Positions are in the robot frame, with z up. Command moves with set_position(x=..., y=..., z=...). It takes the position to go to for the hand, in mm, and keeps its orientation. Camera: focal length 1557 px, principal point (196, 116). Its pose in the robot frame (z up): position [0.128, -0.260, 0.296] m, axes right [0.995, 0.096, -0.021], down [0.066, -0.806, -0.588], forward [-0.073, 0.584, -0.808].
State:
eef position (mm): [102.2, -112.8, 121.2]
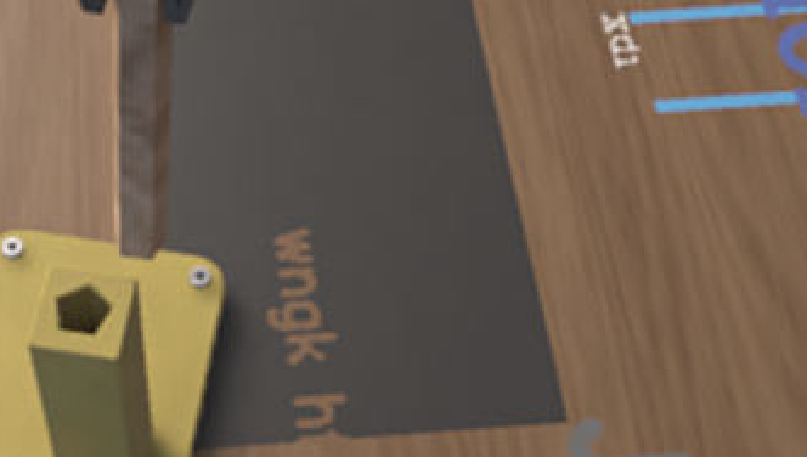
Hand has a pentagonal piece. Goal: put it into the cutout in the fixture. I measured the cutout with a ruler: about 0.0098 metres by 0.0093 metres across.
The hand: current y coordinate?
-112.8 mm

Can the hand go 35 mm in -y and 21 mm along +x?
set_position(x=123.2, y=-147.8, z=121.2)

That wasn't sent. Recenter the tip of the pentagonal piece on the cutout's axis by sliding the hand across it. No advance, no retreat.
set_position(x=94.0, y=-125.5, z=121.2)
